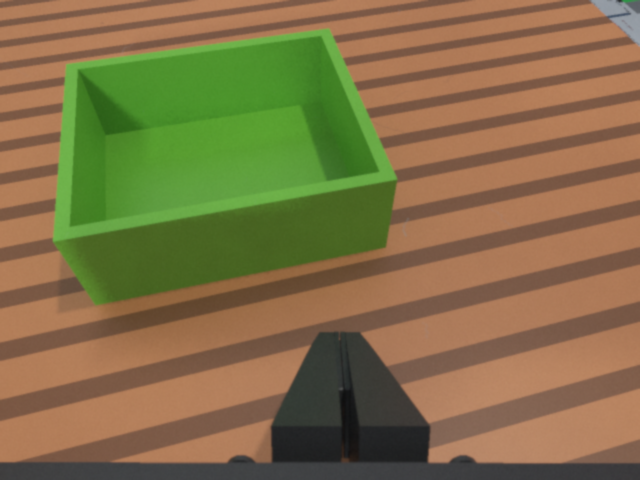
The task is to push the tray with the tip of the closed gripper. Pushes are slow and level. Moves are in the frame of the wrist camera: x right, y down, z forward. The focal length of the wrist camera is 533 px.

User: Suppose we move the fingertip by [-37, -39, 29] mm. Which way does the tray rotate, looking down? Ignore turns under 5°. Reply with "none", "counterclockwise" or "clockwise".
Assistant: clockwise

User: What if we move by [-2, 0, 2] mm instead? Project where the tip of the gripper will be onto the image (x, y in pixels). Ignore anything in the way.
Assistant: [332, 359]

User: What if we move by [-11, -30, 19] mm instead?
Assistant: [300, 243]
